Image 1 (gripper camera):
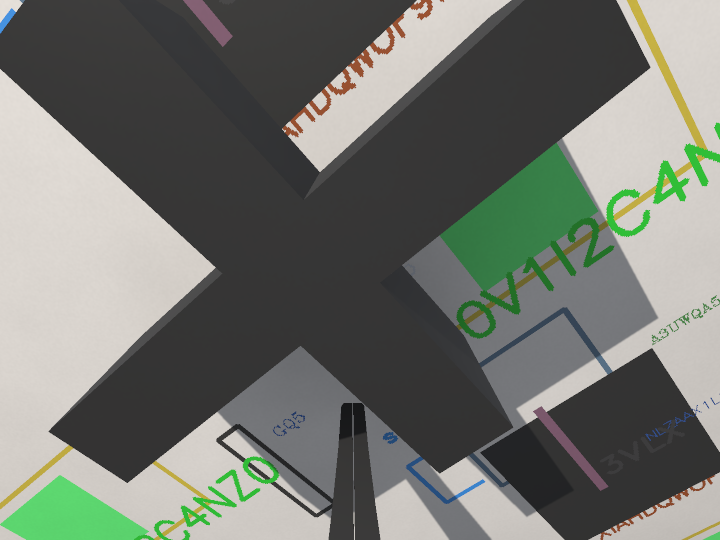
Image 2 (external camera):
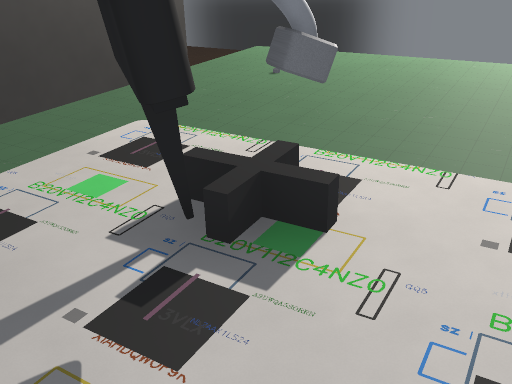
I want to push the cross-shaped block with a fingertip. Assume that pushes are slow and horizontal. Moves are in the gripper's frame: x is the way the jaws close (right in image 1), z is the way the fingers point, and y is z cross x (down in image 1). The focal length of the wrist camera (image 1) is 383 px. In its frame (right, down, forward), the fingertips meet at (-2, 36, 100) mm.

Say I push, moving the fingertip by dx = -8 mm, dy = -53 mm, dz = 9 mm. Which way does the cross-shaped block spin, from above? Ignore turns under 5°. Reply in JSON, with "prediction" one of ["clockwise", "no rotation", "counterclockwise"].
{"prediction": "no rotation"}
